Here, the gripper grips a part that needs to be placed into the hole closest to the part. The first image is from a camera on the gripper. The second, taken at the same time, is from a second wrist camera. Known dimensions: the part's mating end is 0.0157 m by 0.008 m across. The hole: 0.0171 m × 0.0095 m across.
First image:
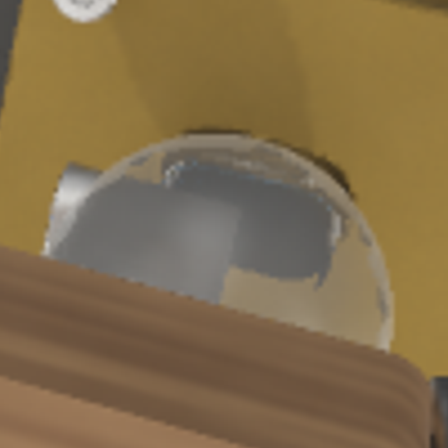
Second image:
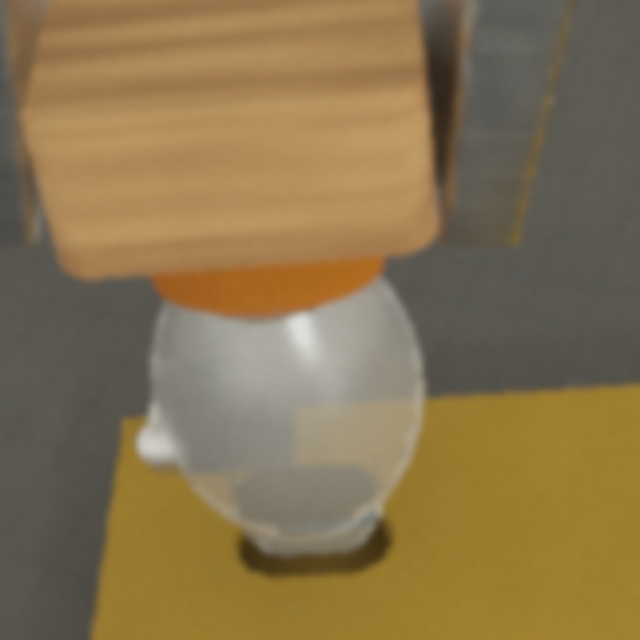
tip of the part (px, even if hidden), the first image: (252, 197)
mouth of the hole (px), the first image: (254, 191)
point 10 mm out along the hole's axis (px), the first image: (239, 236)
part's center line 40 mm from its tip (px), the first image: (177, 416)
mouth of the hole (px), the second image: (312, 537)
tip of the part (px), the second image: (311, 529)
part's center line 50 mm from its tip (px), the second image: (251, 171)
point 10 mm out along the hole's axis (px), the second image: (302, 476)
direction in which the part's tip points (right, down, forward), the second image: [0.14, 0.82, 0.55]
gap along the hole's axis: 1 mm
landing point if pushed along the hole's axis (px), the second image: (312, 537)
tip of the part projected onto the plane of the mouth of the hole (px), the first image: (254, 191)
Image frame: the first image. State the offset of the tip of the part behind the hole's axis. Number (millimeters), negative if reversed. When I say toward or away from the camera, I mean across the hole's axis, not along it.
0
